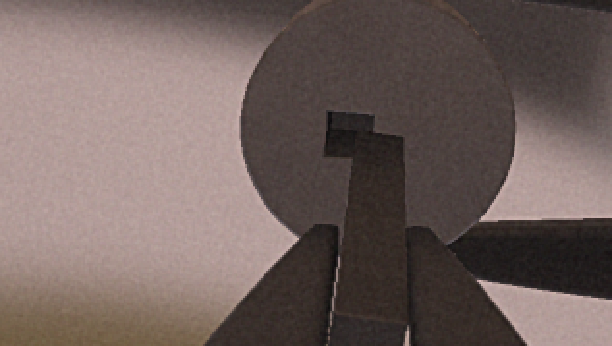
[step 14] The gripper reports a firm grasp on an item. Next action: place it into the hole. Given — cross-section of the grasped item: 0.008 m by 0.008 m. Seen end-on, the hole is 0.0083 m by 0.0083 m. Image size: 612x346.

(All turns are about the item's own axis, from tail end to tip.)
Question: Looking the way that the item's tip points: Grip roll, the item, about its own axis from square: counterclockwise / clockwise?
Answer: Clockwise
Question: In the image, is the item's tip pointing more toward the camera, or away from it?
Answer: Away
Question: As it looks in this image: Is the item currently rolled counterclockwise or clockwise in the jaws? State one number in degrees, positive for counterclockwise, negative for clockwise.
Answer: -7
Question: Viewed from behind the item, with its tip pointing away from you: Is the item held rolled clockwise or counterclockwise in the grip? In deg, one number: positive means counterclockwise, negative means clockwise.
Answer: -7
